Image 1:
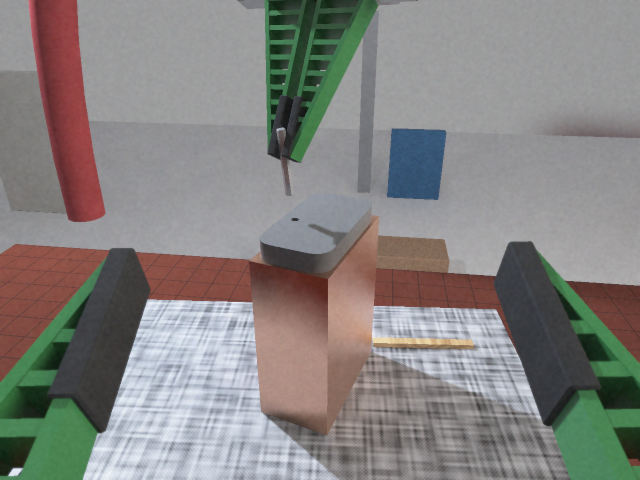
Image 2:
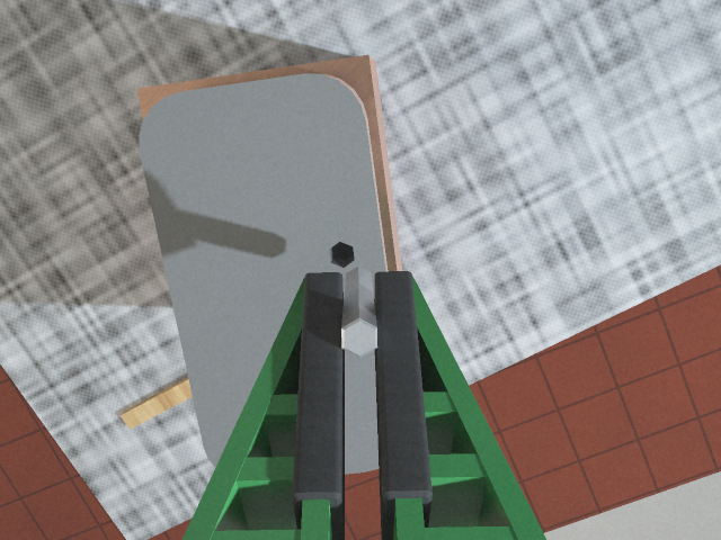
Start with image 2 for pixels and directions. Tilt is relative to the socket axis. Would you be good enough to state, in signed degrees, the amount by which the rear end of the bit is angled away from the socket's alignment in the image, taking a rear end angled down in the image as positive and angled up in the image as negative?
-6°
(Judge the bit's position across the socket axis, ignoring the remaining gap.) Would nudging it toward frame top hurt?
No
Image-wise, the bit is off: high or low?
Low
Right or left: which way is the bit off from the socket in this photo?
It's off to the right.
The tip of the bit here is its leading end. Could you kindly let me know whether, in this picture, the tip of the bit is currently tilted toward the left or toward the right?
The tip is tilted toward the left.
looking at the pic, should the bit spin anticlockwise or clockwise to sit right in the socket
anticlockwise
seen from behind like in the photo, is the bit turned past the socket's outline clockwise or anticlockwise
clockwise
